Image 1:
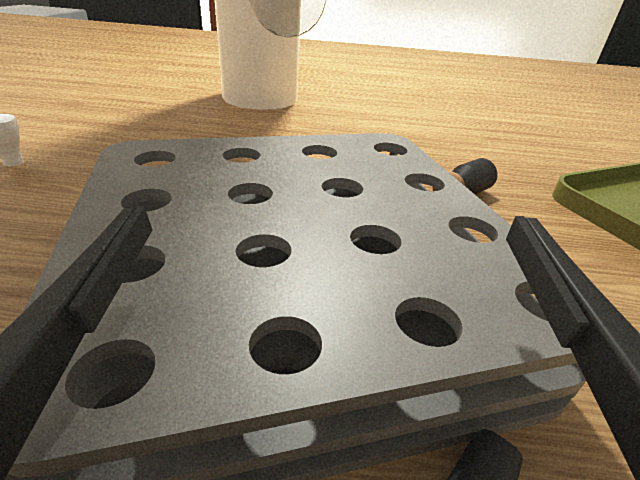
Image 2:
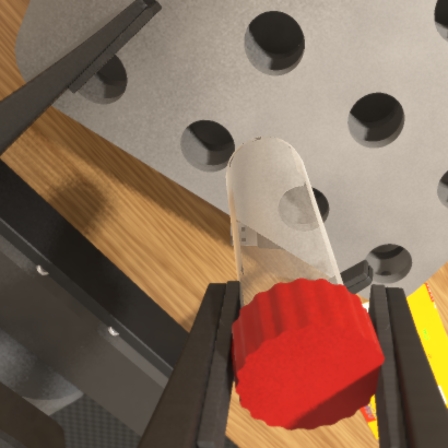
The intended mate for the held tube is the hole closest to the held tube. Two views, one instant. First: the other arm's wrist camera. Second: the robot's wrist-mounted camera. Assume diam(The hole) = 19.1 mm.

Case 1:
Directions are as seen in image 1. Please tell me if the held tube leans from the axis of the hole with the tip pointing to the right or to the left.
left
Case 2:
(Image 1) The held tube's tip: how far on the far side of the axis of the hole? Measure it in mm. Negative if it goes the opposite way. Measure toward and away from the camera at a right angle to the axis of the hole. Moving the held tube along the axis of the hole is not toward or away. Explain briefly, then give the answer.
Image 1: tip at (282, 36), hole at (263, 249)
Image 2: tip at (262, 160), hole at (274, 44)
Let g be the gap along the axis, d the offset away from image 1's camera, and s the offset to the right in image 1
s ≈ 5.6 mm
In image 1 it looks 50.5 mm out along the axis: 0.8 g + 0.6 d - 0.02 s = 50.5
In image 2 it looks 24.8 mm out along the axis: 0.27 g - 0.82 d + 0.5 s = 24.8
Solving: g = 66.9 mm, d = -4.8 mm
Final answer: -4.8
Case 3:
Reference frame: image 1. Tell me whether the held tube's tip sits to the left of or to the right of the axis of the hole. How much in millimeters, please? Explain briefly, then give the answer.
Tip at (282, 36), hole at (263, 249)
Gap along the axis ≈ 66.7 mm
Pushed straight in, it lands at (280, 258)
Its miss has a component of 16.6 px to the right
Scale that way ≈ 2.97 px/mm
Offset = 16.6 / 2.97 = 5.6 mm
Final answer: right, 5.6 mm
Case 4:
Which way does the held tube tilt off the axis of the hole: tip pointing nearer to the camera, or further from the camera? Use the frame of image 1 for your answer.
nearer
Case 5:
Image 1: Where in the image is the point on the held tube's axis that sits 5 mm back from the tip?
(285, 12)
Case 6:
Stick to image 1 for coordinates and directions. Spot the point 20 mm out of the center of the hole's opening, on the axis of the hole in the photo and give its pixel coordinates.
(262, 198)
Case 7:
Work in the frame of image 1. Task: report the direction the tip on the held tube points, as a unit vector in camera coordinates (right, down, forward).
[-0.19, 0.86, 0.47]
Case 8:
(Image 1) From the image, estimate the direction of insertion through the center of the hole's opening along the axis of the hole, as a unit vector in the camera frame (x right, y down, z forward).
[-0.06, 0.82, 0.57]
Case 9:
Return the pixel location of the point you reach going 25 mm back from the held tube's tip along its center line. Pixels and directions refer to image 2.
(274, 215)
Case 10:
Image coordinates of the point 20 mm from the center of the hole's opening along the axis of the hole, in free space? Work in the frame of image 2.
(270, 64)
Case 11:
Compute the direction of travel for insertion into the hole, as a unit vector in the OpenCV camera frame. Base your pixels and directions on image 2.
[0.03, -0.65, 0.76]
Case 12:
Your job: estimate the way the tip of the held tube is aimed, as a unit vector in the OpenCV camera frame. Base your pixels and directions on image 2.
[-0.14, -0.66, 0.74]
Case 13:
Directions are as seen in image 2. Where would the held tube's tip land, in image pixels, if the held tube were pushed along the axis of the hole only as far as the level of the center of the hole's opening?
(276, 69)
